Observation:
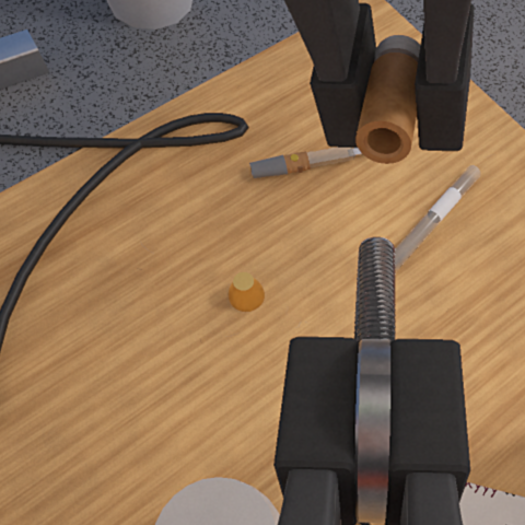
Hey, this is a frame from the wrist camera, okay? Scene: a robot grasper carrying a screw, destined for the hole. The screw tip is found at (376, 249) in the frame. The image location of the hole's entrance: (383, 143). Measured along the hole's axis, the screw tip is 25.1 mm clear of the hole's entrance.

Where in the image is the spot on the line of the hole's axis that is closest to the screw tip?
(361, 256)
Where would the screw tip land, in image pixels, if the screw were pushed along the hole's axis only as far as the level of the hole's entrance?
(397, 134)
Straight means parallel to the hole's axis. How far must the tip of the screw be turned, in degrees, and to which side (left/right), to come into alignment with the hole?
6 degrees, right
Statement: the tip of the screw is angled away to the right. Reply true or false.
false
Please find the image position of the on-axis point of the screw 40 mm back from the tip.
(371, 486)
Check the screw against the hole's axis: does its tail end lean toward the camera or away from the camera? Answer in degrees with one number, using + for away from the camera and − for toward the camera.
-11
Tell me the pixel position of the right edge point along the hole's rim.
(400, 146)
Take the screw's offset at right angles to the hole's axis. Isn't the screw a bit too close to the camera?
Yes
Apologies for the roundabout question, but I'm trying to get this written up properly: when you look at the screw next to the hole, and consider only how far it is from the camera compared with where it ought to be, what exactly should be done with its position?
Move it farther from the camera
